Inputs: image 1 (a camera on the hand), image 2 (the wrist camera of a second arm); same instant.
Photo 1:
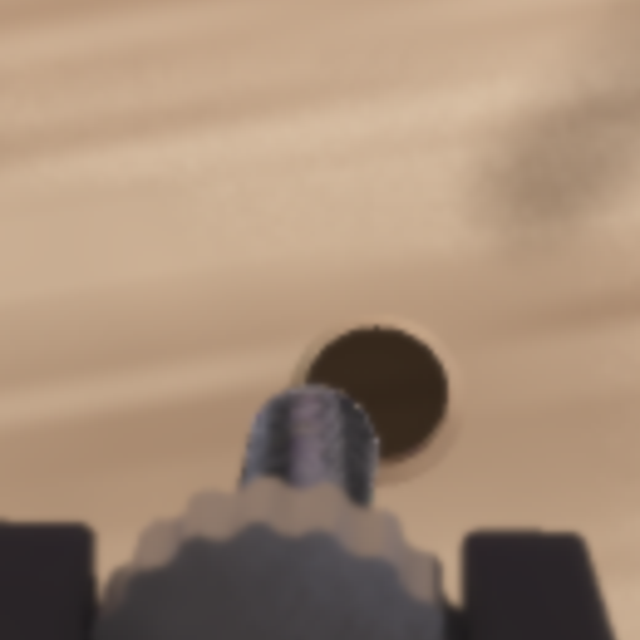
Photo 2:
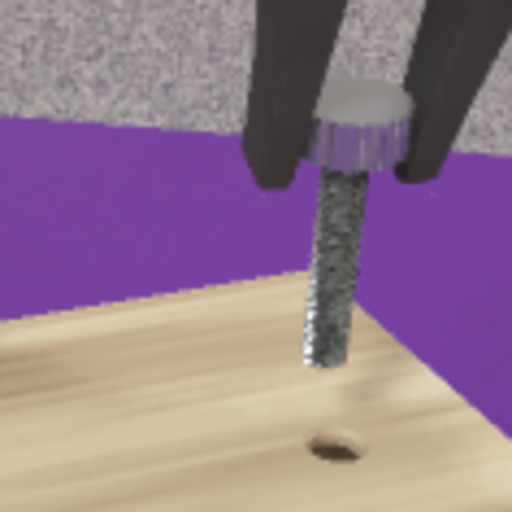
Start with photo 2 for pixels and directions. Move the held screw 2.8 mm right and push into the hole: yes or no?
No. Swing the held screw's tail end 3° right, pivoting on its tip. Then make that move, and slide it straight in.
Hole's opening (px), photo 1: (376, 400)
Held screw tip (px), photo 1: (312, 446)
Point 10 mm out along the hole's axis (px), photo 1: (383, 472)
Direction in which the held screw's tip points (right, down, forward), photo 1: [0.13, -0.18, 0.98]
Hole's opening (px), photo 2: (336, 444)
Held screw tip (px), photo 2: (323, 358)
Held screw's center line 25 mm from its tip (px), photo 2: (349, 134)
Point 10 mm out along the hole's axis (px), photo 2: (350, 362)
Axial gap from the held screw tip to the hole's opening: 10.1 mm
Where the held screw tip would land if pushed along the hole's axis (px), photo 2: (309, 440)
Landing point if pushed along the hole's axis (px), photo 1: (311, 375)

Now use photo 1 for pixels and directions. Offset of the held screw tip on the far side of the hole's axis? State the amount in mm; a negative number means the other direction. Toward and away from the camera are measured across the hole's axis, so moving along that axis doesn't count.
-1.2

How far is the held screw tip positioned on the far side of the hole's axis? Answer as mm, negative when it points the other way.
-1.2
